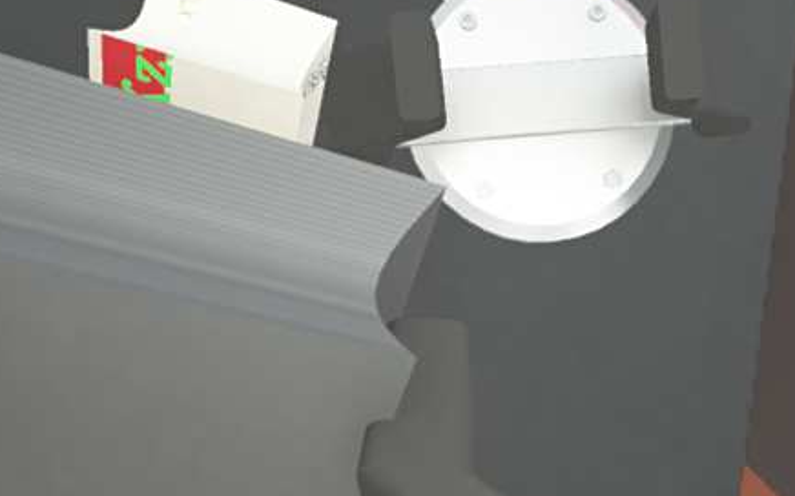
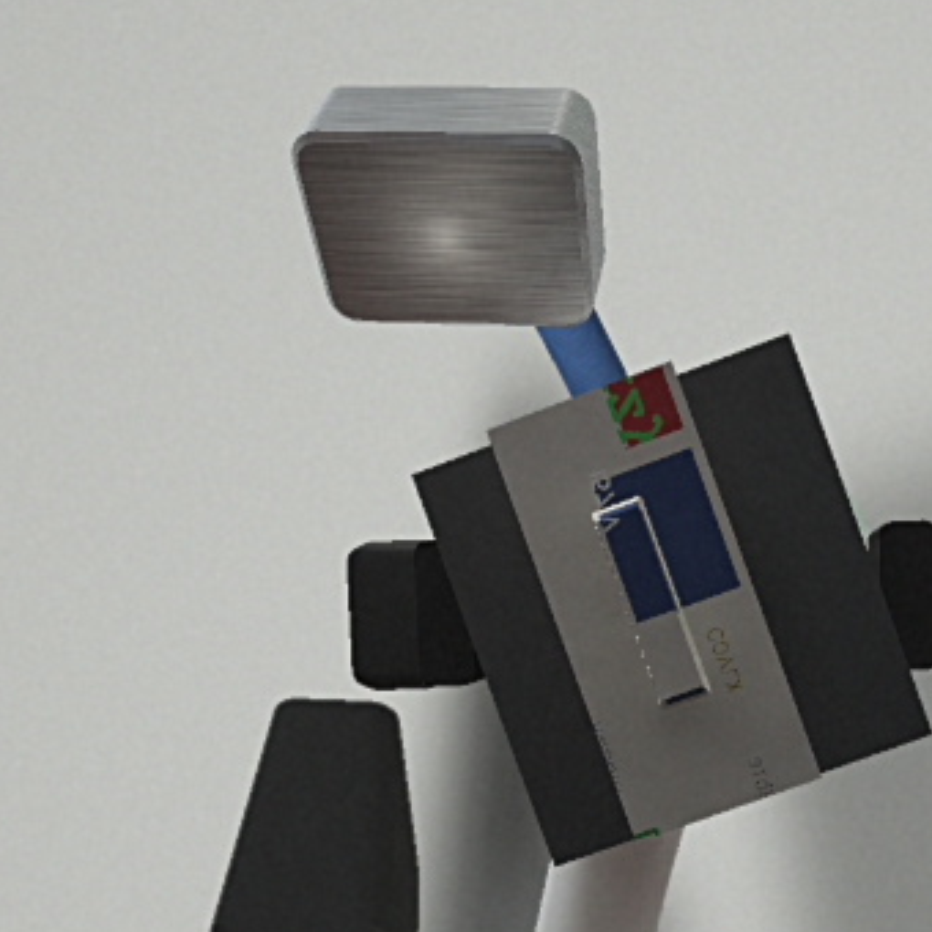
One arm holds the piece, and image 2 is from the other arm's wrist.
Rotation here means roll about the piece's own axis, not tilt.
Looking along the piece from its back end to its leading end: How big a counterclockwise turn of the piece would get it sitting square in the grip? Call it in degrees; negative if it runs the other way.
18
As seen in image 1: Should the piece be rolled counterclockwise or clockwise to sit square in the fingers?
counterclockwise
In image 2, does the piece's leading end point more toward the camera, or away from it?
toward
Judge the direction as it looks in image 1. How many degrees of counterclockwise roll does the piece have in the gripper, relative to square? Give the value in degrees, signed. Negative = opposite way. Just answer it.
-18
